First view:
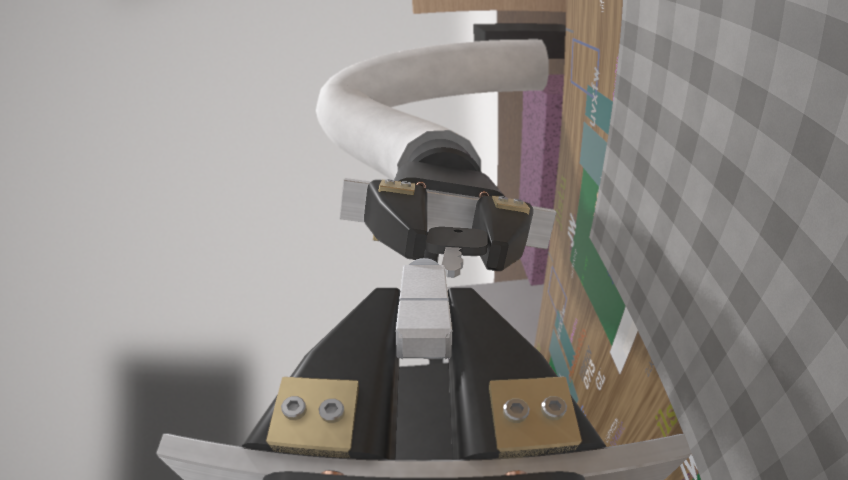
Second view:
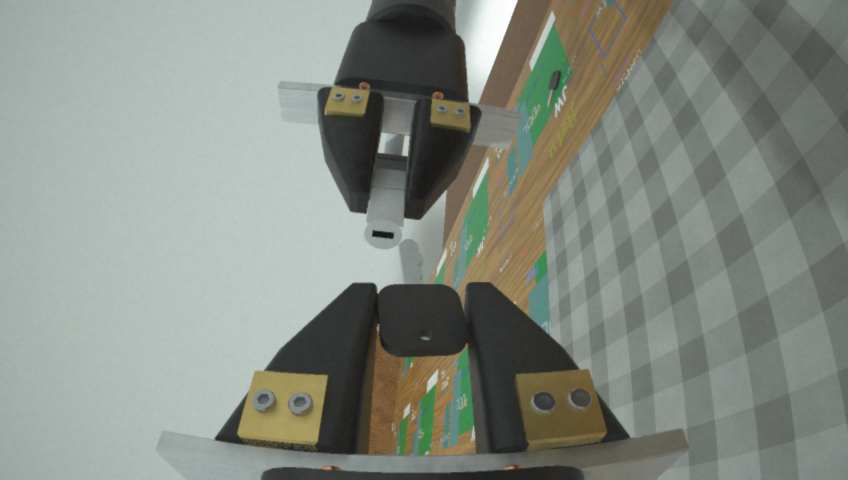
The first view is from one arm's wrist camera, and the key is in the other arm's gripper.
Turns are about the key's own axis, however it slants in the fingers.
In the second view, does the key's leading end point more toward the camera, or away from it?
away

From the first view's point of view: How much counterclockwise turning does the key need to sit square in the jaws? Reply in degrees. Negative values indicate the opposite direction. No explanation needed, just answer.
-7

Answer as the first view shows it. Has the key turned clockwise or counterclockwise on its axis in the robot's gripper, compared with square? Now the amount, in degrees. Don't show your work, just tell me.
7 degrees counterclockwise

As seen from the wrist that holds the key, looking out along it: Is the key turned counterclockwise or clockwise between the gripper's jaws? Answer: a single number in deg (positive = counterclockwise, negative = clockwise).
-7

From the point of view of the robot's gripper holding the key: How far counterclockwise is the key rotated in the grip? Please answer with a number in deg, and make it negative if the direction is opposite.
-7
